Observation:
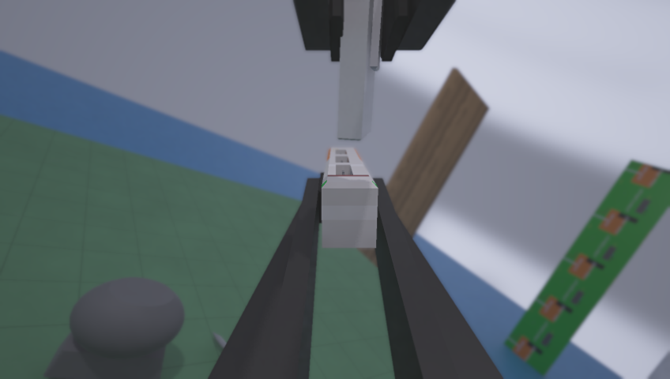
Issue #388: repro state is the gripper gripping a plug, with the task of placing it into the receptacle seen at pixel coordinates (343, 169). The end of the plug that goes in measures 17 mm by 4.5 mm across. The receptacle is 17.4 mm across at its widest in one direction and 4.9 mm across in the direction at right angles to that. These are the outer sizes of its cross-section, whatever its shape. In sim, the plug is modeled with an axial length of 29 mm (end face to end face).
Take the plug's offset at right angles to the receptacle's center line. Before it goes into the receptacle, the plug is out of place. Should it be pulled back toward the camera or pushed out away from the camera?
Pushed out
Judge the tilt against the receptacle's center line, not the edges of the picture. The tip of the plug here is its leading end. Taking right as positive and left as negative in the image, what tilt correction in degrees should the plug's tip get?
2°
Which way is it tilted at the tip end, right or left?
left
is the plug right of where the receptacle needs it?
yes
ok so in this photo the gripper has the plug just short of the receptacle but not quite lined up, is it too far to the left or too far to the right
too far to the right
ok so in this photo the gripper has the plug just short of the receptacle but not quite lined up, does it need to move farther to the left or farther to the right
farther to the left
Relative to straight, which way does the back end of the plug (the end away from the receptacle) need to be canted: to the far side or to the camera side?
Far side
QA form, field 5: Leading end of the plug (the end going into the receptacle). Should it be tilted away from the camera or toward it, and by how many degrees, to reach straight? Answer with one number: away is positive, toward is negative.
-2°
